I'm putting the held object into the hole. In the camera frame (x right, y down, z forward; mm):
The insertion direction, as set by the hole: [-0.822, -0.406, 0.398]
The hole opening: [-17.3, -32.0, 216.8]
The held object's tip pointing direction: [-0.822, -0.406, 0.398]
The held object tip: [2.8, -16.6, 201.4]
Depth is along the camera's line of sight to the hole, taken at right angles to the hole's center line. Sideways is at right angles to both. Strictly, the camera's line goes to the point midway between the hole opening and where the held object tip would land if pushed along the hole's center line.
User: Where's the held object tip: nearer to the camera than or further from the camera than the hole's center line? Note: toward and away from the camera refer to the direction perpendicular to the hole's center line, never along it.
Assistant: nearer
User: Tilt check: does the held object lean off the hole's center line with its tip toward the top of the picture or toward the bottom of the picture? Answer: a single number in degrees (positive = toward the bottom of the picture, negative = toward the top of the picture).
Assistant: 0
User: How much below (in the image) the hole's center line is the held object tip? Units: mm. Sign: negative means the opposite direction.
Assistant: 4
